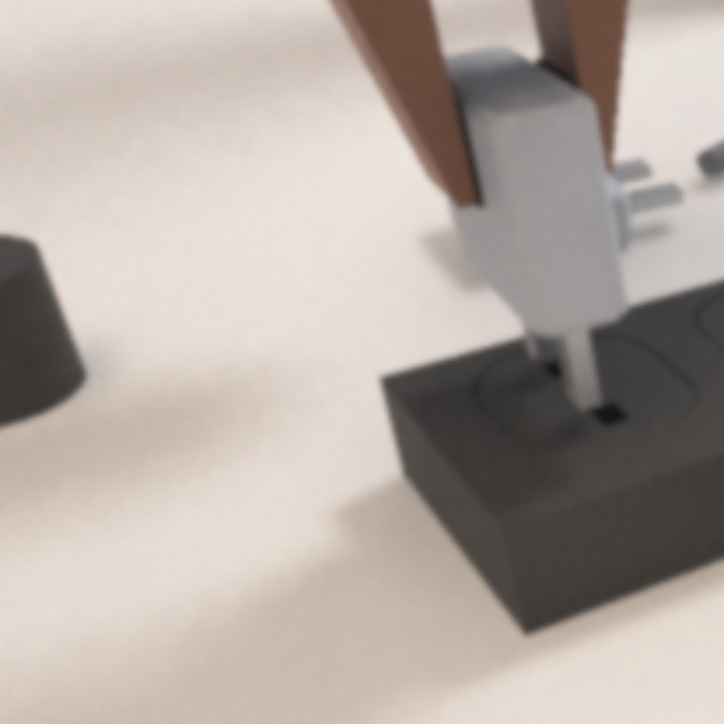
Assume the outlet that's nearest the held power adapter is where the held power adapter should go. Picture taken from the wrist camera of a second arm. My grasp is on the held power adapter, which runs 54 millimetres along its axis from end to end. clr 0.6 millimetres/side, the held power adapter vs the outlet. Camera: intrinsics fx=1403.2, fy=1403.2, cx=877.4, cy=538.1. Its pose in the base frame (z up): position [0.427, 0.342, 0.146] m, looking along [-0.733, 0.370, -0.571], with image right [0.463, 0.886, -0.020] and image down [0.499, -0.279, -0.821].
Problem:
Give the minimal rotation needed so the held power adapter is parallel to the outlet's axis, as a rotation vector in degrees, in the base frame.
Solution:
[-2, 2, 0]
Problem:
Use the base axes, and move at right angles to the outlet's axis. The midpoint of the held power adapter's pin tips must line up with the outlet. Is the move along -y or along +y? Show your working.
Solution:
Move right ≈ 3.3 mm, along [0.23, 0.97, 0.00]
Move farther from the camera ≈ 1.5 mm, along [-0.97, 0.23, 0.00]
y: 3.3 × 0.97 + 1.5 × 0.23 = 3.5 mm
=> +y
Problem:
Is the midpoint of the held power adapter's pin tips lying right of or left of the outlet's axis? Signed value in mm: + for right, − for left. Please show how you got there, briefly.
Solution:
Lower end at (564, 379), outlet at (584, 390)
Gap along the axis ≈ 3.5 mm
Pushed straight in, it lands at (566, 396)
Its miss has a component of 18.1 px left
Scale that way ≈ 5.54 px/mm
Offset = 18.1 / 5.54 = 3.3 mm
=> -3.3
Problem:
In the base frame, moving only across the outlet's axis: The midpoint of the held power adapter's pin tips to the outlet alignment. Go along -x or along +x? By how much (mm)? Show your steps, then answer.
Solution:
Move right ≈ 3.3 mm, along [0.23, 0.97, 0.00]
Move farther from the camera ≈ 1.5 mm, along [-0.97, 0.23, 0.00]
x: 3.3 × 0.23 + 1.5 × -0.97 = -0.7 mm
=> 0.7 mm -x
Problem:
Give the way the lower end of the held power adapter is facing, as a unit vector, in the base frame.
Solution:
[0.03, 0.03, -1.00]
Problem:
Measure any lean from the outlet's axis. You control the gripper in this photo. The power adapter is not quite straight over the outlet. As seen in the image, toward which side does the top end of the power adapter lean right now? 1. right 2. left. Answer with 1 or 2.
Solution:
2
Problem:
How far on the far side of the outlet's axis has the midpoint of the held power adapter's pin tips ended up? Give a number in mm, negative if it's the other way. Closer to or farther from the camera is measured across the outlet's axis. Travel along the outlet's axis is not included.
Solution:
-1.5
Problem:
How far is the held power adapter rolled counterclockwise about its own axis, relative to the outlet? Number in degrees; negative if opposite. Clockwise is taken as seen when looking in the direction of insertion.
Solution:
-4
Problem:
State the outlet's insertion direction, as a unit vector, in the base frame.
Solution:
[0.00, 0.00, -1.00]
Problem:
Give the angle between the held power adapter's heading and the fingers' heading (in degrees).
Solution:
0
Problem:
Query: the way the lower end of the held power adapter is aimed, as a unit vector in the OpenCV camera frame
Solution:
[0.06, 0.83, 0.56]
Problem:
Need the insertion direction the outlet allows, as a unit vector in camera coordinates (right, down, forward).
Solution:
[0.02, 0.82, 0.57]
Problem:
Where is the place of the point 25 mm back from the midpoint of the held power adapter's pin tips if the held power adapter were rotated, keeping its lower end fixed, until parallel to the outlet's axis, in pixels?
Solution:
(542, 250)
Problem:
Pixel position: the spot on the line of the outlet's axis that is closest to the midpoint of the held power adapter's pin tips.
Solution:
(581, 373)
